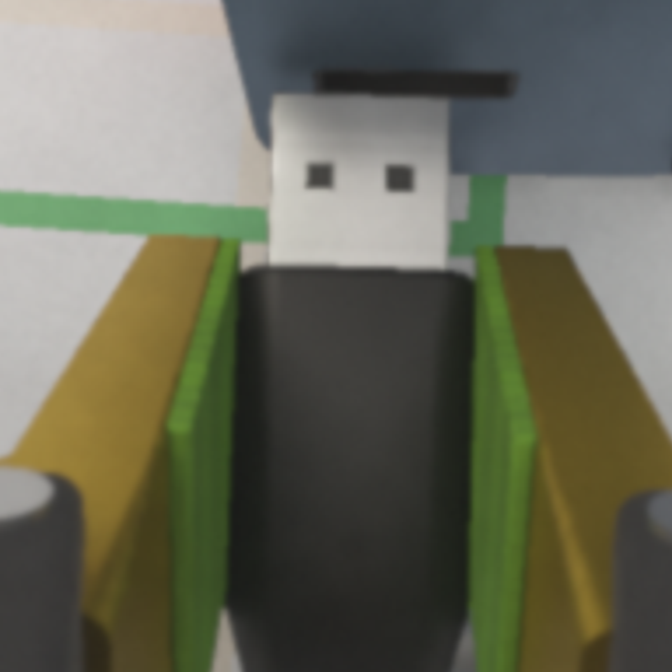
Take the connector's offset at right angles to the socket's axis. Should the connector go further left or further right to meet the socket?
right

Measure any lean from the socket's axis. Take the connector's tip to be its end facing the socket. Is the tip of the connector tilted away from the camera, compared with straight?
No
